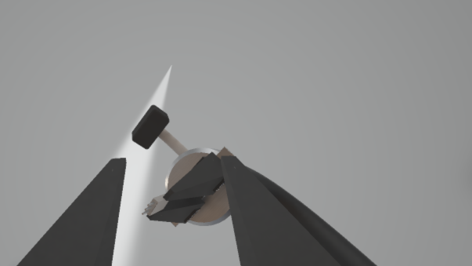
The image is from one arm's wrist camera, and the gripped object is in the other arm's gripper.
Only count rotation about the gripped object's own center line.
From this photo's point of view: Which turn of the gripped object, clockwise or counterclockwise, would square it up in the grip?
clockwise
